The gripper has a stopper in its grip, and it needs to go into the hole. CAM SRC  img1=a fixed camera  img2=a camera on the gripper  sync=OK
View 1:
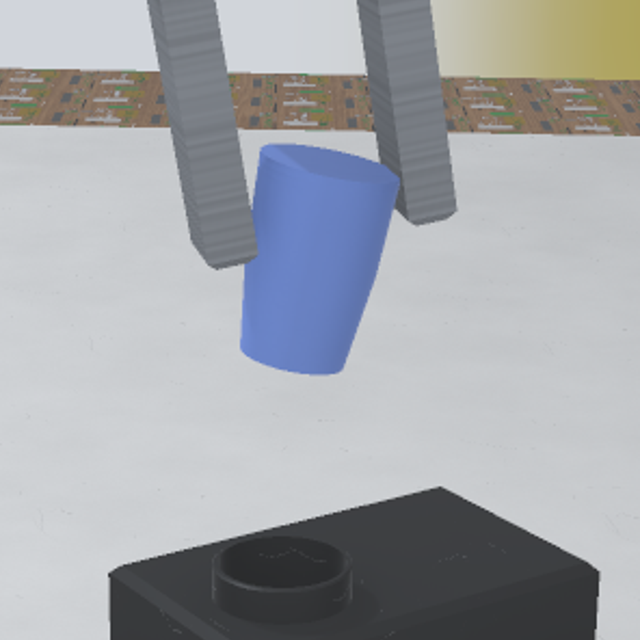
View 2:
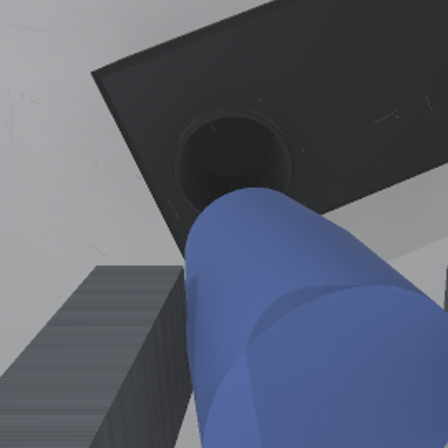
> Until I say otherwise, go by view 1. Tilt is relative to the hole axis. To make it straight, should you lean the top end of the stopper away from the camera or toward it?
toward
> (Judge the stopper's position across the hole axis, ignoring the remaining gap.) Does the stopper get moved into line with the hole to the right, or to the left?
left
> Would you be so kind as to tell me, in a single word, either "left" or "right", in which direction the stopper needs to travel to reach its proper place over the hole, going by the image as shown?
left
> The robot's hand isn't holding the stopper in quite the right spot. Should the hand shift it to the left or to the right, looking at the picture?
It should shift it to the left.
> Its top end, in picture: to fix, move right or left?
left
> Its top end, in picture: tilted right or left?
right
